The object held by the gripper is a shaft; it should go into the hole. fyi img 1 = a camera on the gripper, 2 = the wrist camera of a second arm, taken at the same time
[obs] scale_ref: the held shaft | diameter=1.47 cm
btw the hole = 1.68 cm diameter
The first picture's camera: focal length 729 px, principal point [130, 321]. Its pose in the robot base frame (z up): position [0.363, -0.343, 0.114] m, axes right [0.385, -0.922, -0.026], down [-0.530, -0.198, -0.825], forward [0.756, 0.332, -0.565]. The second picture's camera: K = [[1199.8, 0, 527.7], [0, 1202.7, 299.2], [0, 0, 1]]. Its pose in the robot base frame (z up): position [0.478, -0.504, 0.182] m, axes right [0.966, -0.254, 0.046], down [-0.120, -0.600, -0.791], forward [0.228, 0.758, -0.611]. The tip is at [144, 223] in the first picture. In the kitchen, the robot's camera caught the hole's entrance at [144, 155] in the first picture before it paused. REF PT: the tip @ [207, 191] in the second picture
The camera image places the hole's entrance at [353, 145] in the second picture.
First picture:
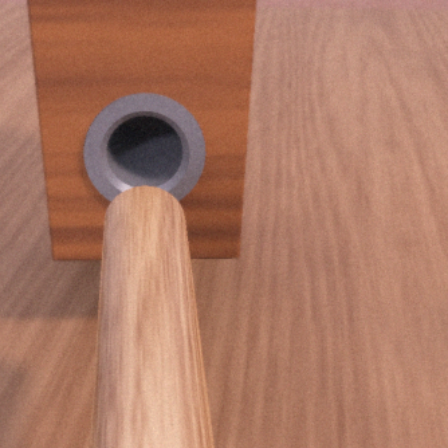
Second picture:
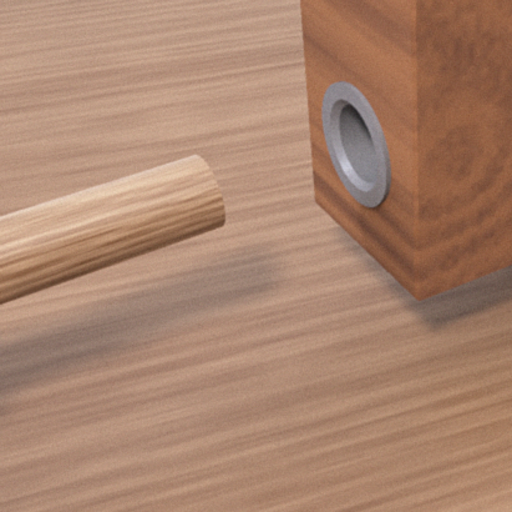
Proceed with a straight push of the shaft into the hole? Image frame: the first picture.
Yes. It's lined up and straight, so guide it straight in.

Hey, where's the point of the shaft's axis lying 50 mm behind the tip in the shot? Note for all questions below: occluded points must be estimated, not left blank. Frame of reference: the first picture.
[150, 409]

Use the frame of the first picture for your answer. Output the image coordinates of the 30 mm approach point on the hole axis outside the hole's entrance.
[144, 217]

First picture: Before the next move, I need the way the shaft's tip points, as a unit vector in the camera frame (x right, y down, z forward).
[0.00, -0.58, 0.82]

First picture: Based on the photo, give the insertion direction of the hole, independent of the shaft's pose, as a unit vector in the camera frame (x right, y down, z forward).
[0.02, -0.57, 0.82]

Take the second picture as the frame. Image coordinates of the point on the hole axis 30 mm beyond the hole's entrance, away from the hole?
[218, 187]

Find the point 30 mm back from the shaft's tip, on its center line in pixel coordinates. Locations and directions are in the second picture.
[55, 242]

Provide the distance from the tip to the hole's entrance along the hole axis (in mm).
32.3 mm

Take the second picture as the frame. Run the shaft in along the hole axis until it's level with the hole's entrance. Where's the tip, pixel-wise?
[353, 146]

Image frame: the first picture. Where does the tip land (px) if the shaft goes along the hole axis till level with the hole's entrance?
[144, 156]
